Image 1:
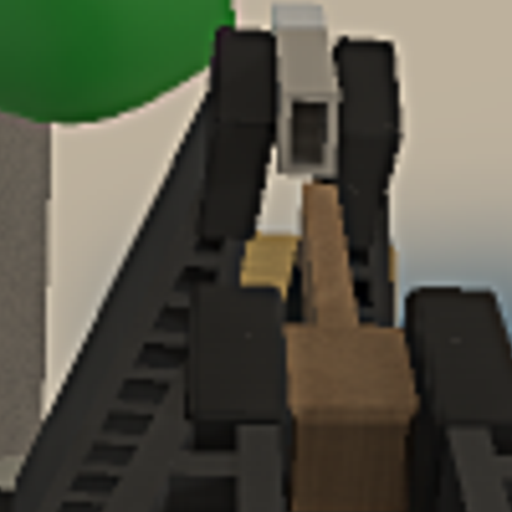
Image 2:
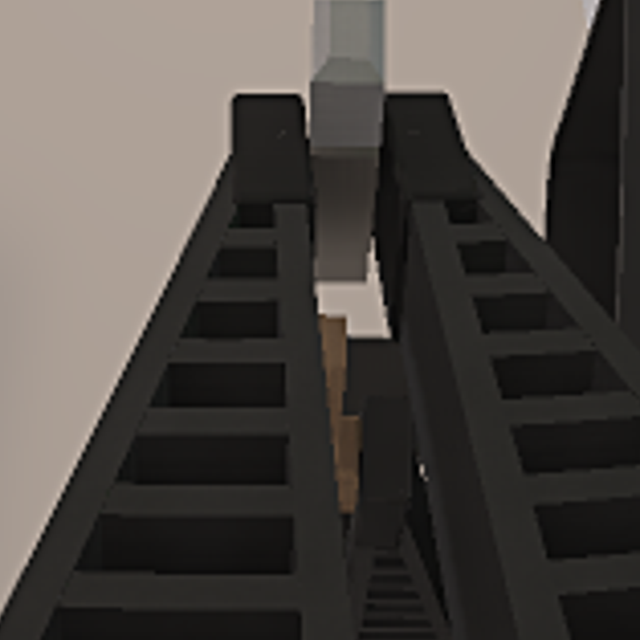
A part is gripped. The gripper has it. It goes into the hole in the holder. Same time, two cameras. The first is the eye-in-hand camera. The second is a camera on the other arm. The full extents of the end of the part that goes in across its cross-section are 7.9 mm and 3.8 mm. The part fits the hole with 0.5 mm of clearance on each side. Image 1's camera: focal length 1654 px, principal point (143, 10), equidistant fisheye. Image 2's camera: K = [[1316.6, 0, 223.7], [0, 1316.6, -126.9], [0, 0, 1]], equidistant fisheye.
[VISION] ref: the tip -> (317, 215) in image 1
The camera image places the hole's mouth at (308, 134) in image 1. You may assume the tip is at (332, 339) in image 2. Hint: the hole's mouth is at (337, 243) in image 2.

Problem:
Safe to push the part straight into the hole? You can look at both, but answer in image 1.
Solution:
Yes. It's lined up and straight, so push it straight in.
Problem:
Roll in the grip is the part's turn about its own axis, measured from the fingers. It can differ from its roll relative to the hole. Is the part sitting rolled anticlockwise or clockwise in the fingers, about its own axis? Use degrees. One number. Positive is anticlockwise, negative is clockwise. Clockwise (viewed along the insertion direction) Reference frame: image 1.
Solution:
0
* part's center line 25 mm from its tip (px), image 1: (330, 319)
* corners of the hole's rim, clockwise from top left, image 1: (291, 100), (328, 101), (325, 166), (288, 165)
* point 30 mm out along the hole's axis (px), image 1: (322, 234)
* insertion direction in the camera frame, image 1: [0.04, -0.30, 0.95]
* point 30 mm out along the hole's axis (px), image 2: (329, 357)
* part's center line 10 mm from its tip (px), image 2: (330, 372)
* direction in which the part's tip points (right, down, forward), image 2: [-0.03, -0.75, -0.66]
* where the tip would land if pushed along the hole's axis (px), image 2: (339, 244)
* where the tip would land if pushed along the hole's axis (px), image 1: (306, 135)
